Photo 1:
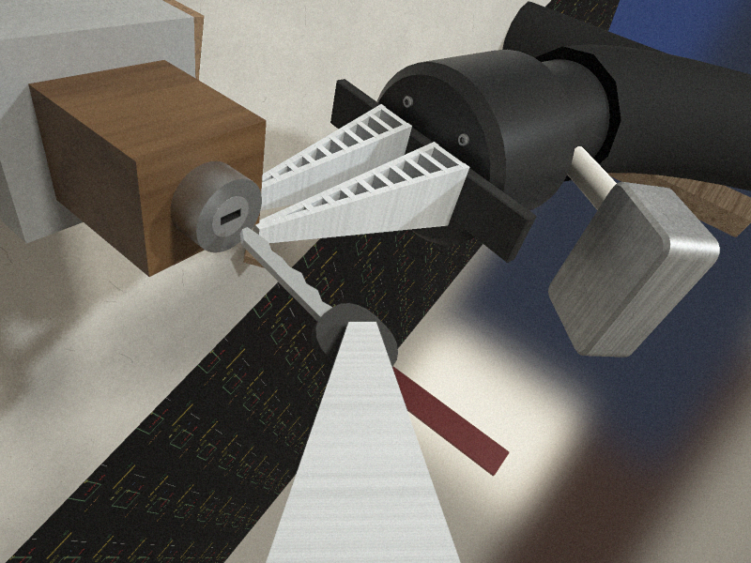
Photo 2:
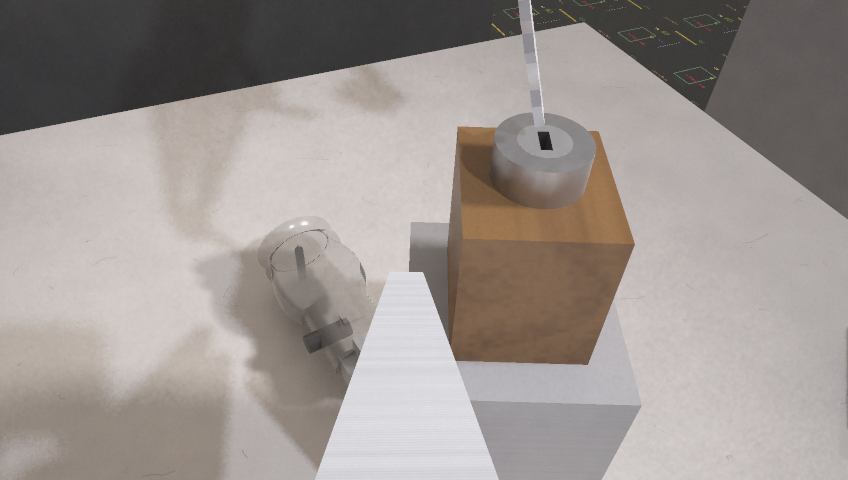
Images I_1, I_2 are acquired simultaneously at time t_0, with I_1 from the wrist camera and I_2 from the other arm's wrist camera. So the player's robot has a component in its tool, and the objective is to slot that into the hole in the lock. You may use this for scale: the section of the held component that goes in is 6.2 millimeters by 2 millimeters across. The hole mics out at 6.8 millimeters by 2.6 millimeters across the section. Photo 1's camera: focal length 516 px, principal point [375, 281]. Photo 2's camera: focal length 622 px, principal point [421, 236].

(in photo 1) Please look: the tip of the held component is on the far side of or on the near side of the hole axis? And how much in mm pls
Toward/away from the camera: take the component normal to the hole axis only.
2 mm to the far side

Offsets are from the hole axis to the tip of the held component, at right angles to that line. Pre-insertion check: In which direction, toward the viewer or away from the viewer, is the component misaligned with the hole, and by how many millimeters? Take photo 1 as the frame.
Away from the viewer, 2 mm
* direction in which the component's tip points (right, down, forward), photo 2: [0.23, 0.68, 0.70]
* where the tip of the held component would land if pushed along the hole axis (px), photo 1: [231, 222]
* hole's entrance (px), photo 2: [545, 140]
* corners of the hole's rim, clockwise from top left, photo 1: [220, 217], [240, 208], [240, 216], [220, 225]

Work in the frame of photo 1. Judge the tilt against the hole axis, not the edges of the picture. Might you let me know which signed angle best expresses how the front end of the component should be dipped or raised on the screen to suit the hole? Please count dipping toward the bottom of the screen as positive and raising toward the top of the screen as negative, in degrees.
+9°

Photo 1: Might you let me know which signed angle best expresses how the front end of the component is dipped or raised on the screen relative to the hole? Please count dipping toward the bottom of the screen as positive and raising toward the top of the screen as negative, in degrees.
-9°
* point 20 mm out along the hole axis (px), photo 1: [285, 255]
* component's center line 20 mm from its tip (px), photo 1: [295, 283]
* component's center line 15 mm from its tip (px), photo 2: [531, 61]
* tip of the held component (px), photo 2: [539, 123]
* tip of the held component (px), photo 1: [243, 230]

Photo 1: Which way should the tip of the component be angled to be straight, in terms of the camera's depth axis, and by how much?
Away from the camera, 12°
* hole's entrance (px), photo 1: [230, 216]

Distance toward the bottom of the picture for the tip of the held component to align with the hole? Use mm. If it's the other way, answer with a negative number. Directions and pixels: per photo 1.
-1

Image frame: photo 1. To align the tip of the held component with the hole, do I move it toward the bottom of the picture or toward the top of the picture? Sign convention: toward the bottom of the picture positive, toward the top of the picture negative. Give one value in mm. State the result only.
-1
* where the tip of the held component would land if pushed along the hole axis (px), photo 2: [536, 141]

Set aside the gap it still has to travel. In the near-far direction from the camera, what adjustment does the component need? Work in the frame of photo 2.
Move it farther from the camera.
